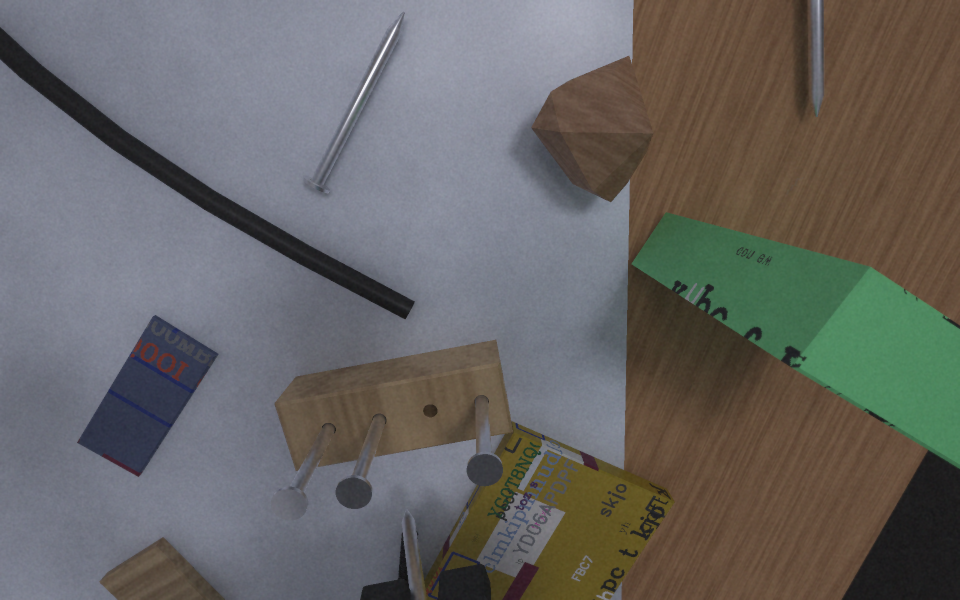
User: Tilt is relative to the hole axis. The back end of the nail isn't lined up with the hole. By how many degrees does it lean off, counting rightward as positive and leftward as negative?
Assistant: +11°
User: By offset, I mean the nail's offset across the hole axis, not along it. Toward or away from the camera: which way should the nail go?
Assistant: Toward the camera
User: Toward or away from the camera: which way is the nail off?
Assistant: Away from the camera
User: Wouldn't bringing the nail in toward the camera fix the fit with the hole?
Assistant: Yes
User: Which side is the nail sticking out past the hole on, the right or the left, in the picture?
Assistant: left
